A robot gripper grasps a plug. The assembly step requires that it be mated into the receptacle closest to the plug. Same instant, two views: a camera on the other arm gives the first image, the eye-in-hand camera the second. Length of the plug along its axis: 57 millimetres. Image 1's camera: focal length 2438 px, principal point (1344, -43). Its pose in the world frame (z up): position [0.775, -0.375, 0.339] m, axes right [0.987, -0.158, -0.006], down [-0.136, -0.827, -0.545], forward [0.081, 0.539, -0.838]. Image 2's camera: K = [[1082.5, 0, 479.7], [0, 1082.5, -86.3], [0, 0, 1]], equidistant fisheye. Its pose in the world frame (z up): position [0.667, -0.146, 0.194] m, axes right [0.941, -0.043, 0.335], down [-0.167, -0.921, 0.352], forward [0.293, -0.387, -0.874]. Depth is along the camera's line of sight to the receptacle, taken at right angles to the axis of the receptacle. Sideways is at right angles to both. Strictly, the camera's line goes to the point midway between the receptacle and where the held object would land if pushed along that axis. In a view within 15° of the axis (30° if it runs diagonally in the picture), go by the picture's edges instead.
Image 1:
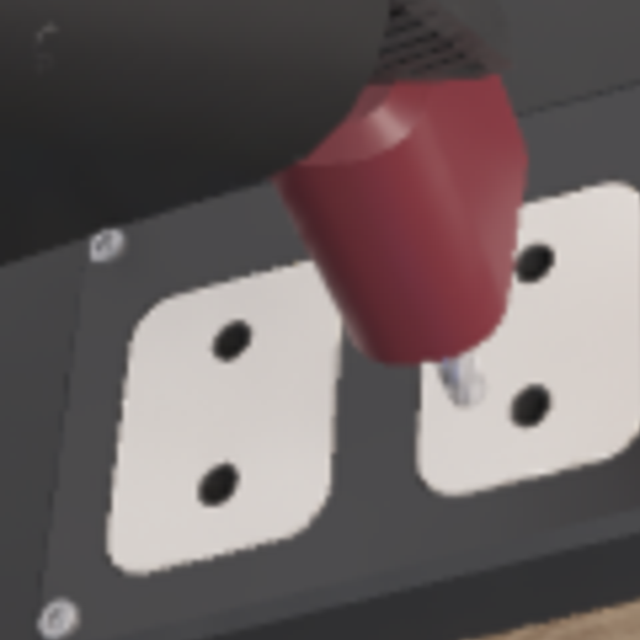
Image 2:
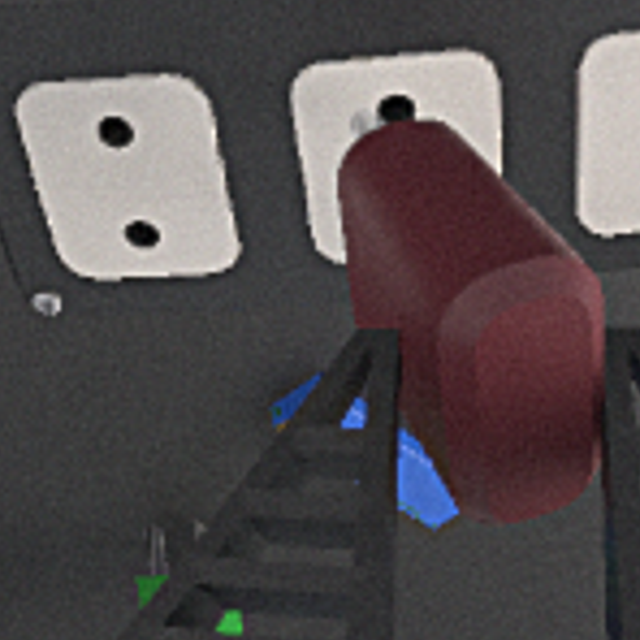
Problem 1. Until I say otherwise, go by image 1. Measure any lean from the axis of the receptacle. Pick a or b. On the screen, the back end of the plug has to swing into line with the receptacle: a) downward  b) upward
a
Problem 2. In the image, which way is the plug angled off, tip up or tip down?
Tip down
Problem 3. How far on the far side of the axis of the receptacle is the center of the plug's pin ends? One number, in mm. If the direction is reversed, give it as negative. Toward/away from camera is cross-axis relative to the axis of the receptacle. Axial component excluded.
+3.7
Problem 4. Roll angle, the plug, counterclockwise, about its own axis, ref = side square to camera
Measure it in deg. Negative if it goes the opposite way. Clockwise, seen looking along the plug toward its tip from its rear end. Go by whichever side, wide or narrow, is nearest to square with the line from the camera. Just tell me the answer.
-24
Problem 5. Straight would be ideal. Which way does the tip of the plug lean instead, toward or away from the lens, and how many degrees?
Away from the lens, 5°
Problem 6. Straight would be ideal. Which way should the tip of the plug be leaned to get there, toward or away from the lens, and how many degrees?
Toward the lens, 5°
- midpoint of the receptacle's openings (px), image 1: (532, 333)
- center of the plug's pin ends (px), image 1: (478, 327)
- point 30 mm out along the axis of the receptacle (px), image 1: (395, 232)
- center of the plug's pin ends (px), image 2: (369, 182)
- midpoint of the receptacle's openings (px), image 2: (401, 165)
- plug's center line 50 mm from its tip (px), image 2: (510, 379)
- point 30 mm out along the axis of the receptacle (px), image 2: (416, 305)
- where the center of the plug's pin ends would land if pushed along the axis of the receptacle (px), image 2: (369, 165)
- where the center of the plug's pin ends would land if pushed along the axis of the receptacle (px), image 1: (496, 339)
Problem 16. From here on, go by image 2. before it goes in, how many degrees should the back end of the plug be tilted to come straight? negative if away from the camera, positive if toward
-10°
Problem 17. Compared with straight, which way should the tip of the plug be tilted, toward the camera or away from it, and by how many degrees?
Toward the camera, 10°
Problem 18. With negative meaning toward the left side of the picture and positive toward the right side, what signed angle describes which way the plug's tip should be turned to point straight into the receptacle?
+15°
